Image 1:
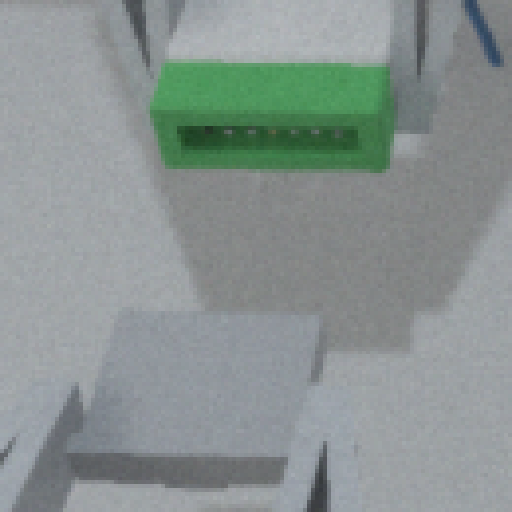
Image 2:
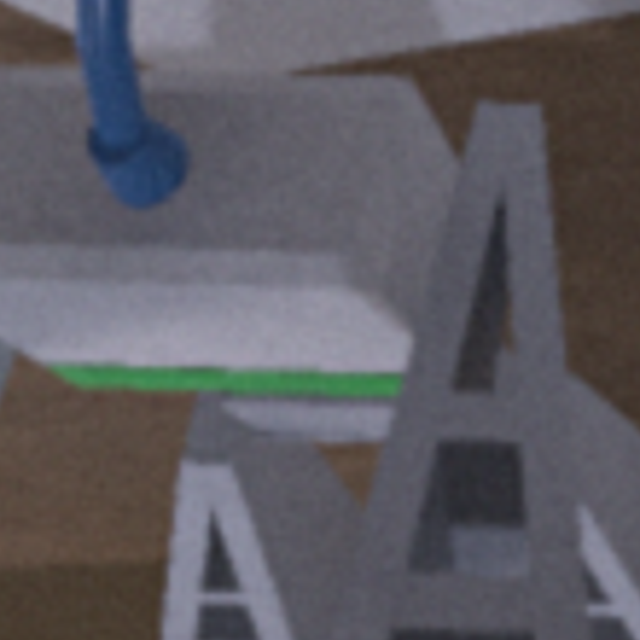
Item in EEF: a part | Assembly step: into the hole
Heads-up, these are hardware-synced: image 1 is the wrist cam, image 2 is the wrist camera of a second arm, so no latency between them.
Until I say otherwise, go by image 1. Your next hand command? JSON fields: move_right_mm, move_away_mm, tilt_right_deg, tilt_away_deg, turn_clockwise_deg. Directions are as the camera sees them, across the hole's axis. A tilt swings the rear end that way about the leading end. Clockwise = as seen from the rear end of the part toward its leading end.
{"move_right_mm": 0.0, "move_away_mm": 0.0, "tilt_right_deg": 0, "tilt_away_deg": 0, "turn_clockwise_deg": 0}
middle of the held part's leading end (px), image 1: (225, 324)
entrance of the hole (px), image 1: (270, 142)
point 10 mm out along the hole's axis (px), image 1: (252, 212)
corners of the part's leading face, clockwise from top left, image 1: (119, 308), (322, 312), (328, 340), (129, 336)
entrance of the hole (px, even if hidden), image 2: (290, 302)
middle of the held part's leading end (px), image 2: (359, 370)
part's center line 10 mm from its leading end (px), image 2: (383, 393)
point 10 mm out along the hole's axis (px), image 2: (321, 333)
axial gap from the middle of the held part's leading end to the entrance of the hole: 24.0 mm
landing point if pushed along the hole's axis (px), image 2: (289, 302)
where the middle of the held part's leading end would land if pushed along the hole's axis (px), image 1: (269, 142)
